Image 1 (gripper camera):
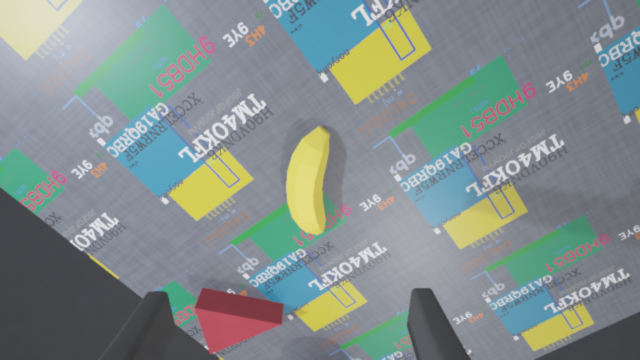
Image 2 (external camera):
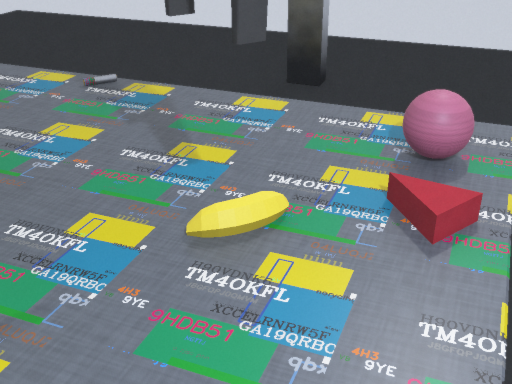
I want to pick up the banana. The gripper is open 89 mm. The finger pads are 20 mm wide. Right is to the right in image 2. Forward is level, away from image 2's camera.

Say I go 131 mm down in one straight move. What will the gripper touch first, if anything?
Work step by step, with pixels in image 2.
Path of the gripper's tip: (211, 26) to (219, 203)
Height above the table: 160 mm to 29 mm
Nothing is in the way.
Answer: Nothing
